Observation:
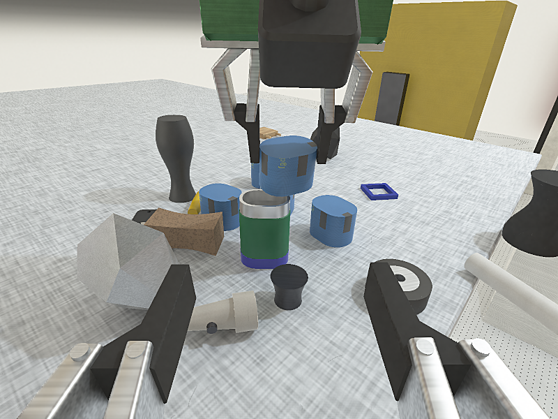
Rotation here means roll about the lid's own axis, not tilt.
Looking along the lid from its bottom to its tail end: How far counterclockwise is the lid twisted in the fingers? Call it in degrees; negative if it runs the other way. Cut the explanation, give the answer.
-25
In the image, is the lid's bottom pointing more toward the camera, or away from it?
away
